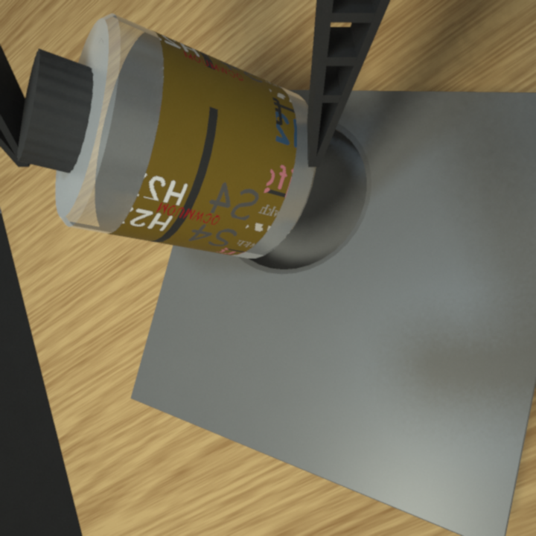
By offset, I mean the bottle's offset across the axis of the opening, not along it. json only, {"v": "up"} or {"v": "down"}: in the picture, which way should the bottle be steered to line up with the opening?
{"v": "up"}
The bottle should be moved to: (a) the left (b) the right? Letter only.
a
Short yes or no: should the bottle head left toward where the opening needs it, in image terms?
Yes
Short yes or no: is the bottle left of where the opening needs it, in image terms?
No
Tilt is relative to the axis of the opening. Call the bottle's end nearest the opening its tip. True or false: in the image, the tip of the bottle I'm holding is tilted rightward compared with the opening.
True
